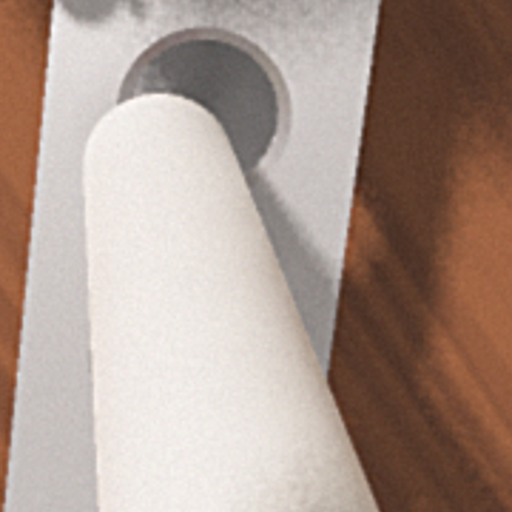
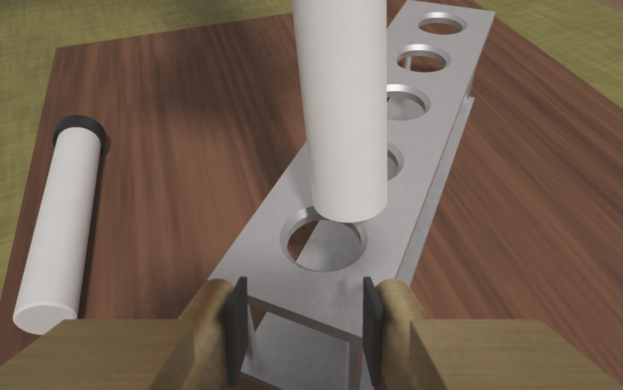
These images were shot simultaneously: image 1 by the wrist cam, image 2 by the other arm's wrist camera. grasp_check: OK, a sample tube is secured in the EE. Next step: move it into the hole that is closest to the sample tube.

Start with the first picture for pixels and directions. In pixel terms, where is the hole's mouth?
(204, 115)

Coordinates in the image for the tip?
(158, 163)

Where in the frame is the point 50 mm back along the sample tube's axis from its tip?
(188, 299)

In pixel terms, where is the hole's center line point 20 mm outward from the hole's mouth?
(202, 132)

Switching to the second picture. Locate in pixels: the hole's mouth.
(323, 236)

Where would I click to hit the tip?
(350, 202)

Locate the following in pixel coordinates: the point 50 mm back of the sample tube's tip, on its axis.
(340, 35)

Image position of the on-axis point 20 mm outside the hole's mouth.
(322, 190)

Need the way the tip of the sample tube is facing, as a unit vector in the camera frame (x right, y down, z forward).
[0.09, 0.83, 0.55]

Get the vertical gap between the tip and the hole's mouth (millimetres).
11 mm

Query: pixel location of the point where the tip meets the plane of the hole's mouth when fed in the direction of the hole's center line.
(349, 227)

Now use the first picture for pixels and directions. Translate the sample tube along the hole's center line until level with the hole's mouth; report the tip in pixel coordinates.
(161, 152)

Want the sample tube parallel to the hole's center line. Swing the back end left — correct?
Yes

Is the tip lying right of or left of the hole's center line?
Left

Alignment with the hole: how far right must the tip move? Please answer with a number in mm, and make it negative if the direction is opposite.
+7

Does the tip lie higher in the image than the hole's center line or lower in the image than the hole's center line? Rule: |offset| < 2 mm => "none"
Lower

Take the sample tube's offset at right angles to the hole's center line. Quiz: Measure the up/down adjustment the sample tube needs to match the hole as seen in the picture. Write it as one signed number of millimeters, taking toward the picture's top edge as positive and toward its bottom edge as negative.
+6 mm

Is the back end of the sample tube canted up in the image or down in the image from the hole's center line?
Down

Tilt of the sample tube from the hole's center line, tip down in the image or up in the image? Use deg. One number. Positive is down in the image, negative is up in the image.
-9
